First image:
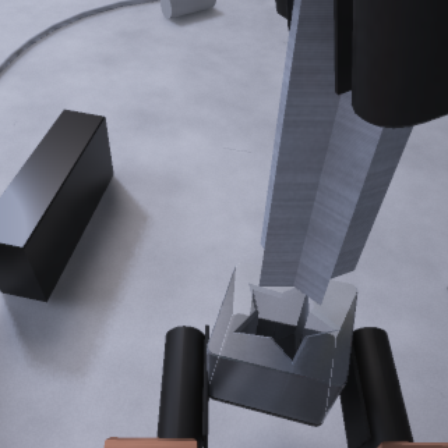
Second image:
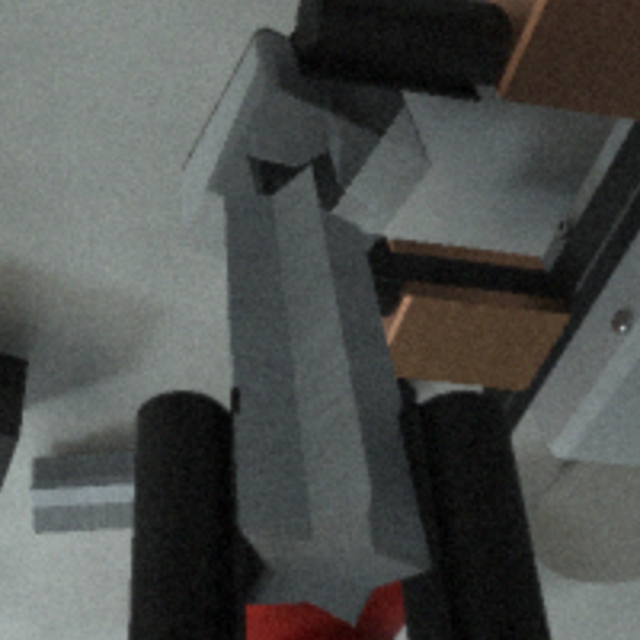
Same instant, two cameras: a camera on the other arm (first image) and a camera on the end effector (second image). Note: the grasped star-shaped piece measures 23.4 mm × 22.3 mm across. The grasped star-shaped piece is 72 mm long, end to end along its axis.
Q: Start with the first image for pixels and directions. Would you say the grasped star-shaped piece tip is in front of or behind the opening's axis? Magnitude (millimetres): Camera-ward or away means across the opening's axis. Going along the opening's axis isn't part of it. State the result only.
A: Behind, 5.5 mm

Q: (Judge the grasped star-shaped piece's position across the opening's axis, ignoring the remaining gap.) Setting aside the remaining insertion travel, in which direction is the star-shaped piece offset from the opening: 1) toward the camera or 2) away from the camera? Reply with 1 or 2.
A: 2
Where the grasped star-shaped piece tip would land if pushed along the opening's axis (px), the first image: [292, 301]
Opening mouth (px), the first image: [285, 316]
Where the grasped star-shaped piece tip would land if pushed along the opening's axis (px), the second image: [278, 189]
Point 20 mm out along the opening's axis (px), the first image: [299, 261]
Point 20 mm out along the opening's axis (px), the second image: [315, 269]
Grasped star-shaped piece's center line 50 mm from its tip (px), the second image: [311, 434]
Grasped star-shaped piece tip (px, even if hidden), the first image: [301, 269]
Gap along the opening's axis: 12.1 mm
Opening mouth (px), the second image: [302, 204]

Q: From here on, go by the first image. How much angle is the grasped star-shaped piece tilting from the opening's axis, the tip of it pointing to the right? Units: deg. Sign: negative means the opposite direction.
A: 0

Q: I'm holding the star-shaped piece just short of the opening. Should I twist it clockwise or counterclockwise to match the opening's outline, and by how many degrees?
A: Clockwise, 11 degrees.

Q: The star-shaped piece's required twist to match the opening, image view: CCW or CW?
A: CW
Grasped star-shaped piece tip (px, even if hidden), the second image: [284, 226]
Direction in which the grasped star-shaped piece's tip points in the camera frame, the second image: [0.05, -0.69, 0.72]

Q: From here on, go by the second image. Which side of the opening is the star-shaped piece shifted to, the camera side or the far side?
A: The camera side, 4.2 mm.

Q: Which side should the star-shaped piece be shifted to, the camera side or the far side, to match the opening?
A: The far side, 4.2 mm.
